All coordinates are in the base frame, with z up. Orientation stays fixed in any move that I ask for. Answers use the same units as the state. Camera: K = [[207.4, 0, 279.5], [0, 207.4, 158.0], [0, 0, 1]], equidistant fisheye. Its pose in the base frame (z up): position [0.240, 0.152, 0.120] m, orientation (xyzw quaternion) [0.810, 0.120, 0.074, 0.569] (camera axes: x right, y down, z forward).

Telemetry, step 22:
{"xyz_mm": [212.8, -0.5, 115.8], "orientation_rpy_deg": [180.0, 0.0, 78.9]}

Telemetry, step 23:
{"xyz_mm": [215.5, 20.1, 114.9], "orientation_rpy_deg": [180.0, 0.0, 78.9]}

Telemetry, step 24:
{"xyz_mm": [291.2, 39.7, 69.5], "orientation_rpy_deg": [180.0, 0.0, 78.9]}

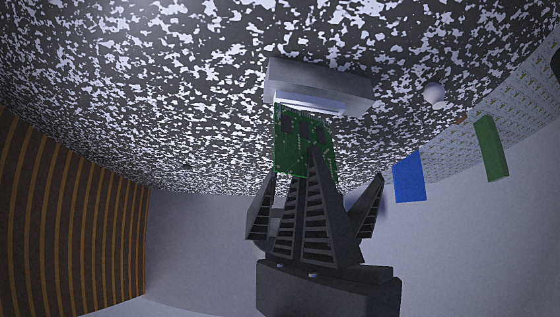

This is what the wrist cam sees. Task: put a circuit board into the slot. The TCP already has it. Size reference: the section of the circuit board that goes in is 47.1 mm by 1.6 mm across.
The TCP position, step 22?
[212.8, -0.5, 115.8]

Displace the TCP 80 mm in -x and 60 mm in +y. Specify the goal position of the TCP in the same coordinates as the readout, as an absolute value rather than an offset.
[211.2, 99.7, 69.5]

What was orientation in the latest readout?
[180.0, 0.0, 78.9]
